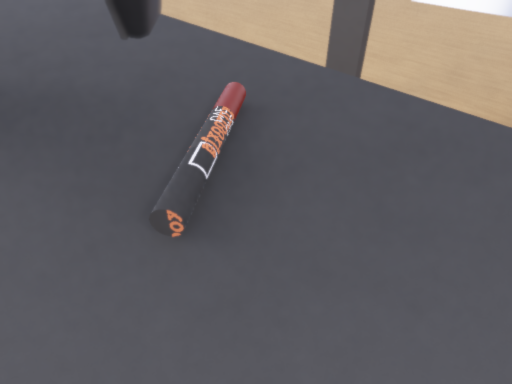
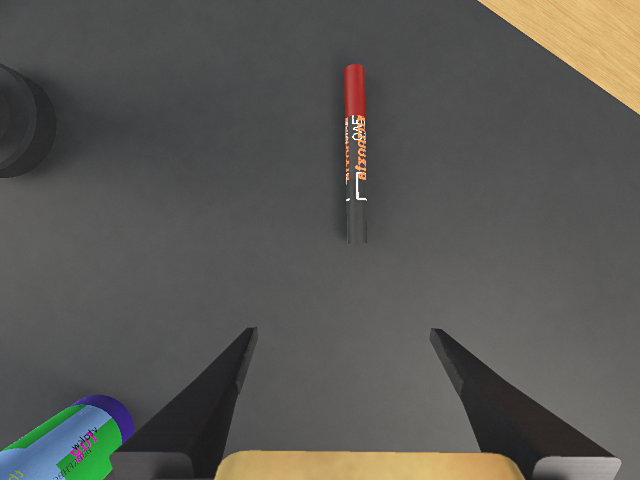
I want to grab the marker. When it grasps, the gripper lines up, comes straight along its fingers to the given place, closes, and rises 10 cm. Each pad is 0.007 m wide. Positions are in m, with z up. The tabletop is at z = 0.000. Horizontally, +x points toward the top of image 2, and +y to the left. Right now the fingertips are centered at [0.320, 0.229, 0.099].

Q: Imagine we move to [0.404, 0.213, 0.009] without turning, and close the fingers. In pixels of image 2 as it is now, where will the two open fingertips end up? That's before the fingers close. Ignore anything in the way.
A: [303, 192] and [409, 192]

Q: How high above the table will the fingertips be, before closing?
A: 0.009 m

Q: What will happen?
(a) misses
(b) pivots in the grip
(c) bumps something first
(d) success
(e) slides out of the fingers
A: d

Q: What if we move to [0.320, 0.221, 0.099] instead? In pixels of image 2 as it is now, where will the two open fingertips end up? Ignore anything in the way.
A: [273, 332] and [446, 333]

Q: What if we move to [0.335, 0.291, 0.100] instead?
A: [133, 301] and [304, 302]
